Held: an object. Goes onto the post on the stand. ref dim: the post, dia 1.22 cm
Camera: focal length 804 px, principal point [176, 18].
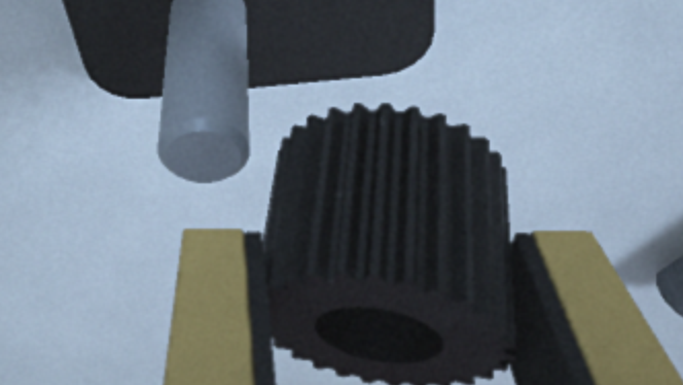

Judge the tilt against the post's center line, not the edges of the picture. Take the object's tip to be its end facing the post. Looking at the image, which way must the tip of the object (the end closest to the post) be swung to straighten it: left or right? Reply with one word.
left
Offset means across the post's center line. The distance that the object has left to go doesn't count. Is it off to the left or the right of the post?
right
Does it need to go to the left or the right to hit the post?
left
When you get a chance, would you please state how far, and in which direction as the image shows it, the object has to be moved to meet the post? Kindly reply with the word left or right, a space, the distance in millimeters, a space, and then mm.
left 22.9 mm
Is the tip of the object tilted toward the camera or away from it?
toward
